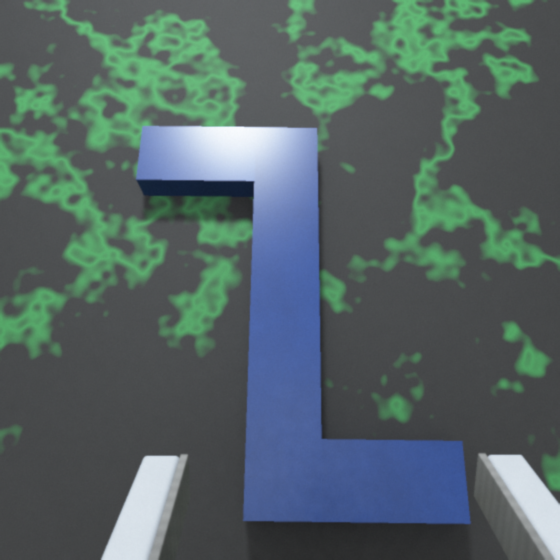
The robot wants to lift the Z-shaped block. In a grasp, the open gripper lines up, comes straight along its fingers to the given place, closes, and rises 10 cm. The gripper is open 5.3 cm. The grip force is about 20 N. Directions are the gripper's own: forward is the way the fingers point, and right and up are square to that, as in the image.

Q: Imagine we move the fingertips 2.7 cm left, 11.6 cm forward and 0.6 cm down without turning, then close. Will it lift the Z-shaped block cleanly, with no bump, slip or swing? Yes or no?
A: No

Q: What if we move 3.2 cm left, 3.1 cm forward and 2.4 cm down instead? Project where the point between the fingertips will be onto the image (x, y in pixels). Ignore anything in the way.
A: (193, 483)

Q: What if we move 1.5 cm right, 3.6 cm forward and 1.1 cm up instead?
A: (381, 343)

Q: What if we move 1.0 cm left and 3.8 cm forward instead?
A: (278, 383)

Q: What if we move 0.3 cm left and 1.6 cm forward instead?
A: (310, 428)

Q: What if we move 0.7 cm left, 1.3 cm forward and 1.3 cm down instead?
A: (294, 488)

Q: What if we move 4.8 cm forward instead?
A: (315, 367)

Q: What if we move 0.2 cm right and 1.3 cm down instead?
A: (342, 535)
